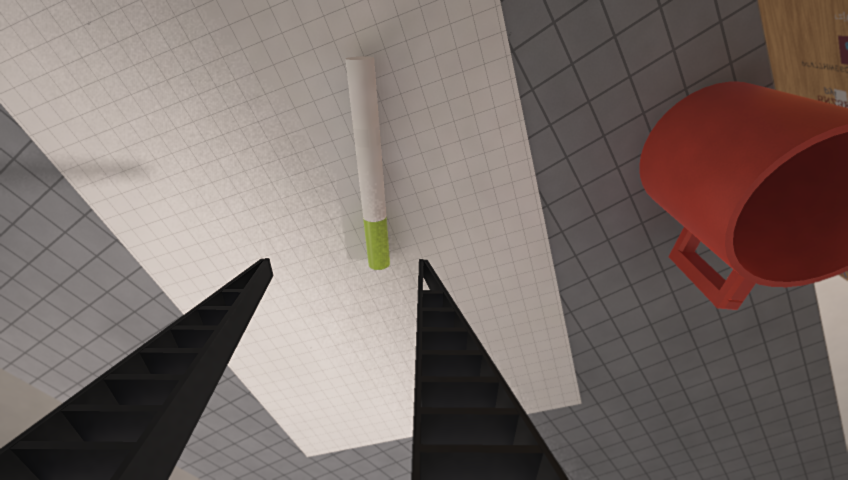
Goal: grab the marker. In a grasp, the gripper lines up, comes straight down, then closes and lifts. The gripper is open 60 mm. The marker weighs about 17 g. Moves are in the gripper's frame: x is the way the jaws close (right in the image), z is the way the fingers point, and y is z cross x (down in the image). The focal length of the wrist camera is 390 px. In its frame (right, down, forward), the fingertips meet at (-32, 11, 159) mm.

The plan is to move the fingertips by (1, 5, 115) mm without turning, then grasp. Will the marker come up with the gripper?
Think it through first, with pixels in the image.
Open fingertips: (332, 173) and (422, 174)
Their height above the table: 3 mm
Way in: clear.
The fingers overlap it by 13 mm from their tips.
Width at the pads: 15 mm
Once gripped, the pads press on it head-on.
Weight: about 17 g
Center of mass: (371, 176), 1 mm horizontally from the middle of where it's gripped
The pads can hold that.
Answer: Yes

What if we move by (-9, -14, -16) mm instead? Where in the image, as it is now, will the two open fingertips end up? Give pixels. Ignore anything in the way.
(223, 260) and (393, 261)

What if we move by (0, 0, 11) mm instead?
(280, 252) and (419, 252)
